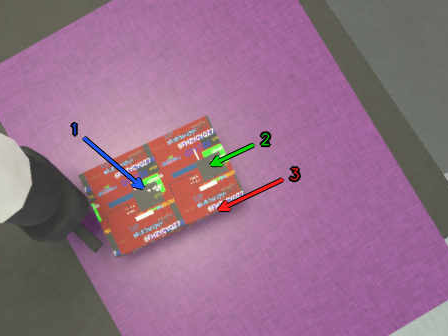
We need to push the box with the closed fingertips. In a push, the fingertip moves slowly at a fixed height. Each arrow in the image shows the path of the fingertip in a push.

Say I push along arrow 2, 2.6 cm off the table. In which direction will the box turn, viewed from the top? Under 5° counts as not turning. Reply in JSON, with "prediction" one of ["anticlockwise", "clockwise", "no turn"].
{"prediction": "no turn"}
